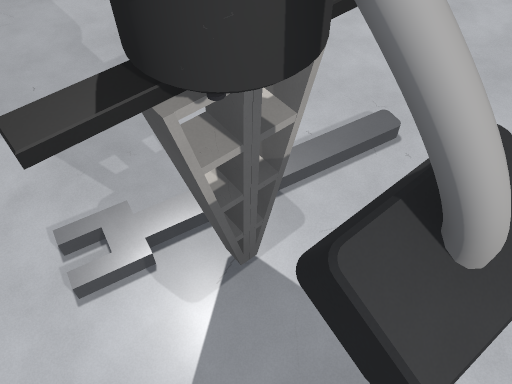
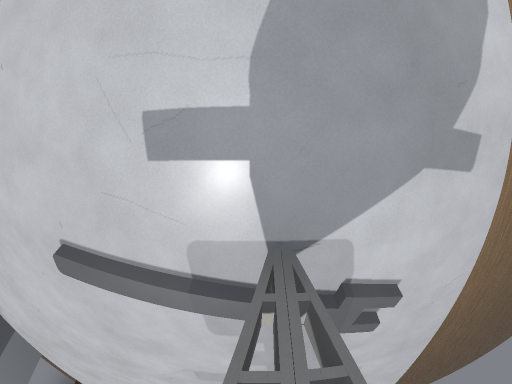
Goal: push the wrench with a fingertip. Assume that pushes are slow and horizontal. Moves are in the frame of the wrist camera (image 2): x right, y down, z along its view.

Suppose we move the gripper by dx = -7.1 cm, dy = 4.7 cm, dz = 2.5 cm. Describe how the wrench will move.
It slides, and turns counterclockwise by about 20° (seen from above).

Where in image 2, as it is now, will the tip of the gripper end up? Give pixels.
(155, 316)

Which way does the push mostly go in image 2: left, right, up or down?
left
